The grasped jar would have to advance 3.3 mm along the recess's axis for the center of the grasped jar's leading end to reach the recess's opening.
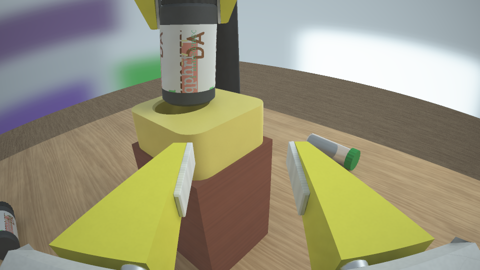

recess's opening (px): [181, 103]
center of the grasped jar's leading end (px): [188, 98]
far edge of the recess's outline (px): [180, 95]
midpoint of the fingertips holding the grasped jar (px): [189, 25]
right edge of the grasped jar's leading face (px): [212, 97]
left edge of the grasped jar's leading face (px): [165, 99]
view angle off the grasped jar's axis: 72°
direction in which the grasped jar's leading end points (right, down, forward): [-0.05, 0.89, 0.45]
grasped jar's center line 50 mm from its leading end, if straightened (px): [182, 27]
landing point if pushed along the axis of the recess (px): [189, 102]
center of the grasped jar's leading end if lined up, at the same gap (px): [180, 98]

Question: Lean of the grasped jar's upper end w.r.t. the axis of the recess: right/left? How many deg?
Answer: right, 5°

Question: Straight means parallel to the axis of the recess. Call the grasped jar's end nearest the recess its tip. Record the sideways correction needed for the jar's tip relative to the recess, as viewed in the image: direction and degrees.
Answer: Right, 5°
